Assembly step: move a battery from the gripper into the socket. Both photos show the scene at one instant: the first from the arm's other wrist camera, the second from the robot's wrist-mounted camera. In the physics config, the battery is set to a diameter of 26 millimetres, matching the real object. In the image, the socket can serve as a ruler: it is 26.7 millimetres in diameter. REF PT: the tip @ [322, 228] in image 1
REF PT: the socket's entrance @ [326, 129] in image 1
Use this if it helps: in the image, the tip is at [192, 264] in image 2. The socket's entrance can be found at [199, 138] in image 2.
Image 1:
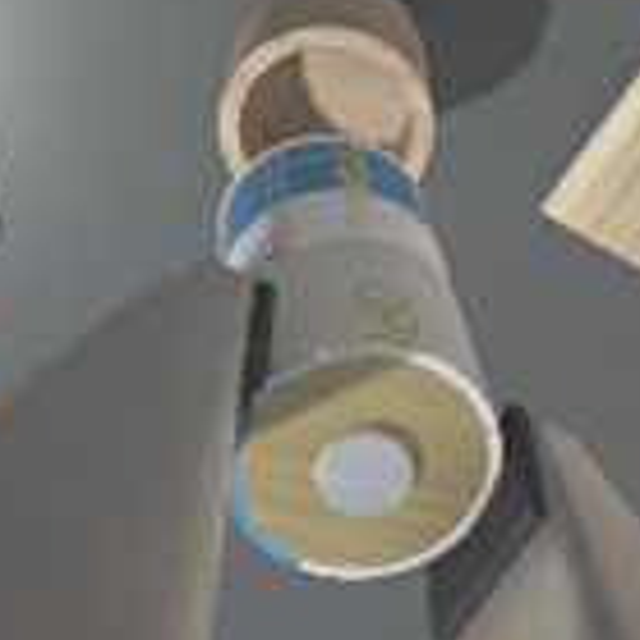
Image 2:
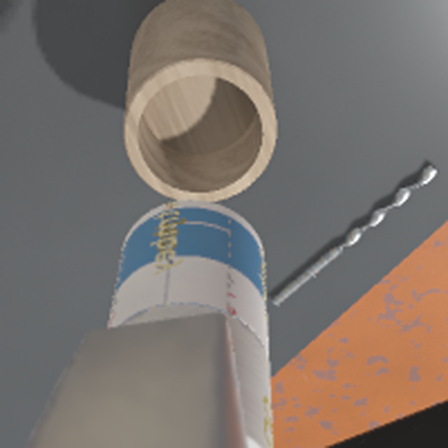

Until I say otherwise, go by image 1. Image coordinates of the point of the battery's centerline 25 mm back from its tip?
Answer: [340, 329]
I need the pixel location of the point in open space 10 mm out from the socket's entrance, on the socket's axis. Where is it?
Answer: [325, 154]
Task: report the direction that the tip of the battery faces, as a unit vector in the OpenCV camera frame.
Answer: [-0.10, -0.36, 0.93]
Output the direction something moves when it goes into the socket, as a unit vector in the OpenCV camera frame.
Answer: [0.00, -0.35, 0.94]
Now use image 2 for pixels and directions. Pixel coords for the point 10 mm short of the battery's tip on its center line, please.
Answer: [190, 298]
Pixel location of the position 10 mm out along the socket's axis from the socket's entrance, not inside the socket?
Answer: [200, 165]
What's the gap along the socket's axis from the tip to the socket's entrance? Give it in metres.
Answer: 0.0394 m
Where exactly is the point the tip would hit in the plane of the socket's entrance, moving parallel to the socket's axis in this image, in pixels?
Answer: [192, 143]
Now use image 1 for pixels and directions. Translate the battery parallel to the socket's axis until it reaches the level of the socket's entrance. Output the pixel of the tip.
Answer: [328, 117]
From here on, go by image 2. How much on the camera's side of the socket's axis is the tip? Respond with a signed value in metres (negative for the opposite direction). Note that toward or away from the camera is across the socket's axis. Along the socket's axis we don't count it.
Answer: -0.0011
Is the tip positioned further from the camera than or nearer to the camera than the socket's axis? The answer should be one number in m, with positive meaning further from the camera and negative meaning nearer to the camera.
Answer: 0.0011
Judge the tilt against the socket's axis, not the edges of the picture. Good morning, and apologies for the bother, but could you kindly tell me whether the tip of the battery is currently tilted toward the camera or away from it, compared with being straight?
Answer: Away
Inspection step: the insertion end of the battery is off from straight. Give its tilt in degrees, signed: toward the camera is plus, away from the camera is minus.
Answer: -5°
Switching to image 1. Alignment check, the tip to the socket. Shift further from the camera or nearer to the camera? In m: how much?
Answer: 0.0020 m further
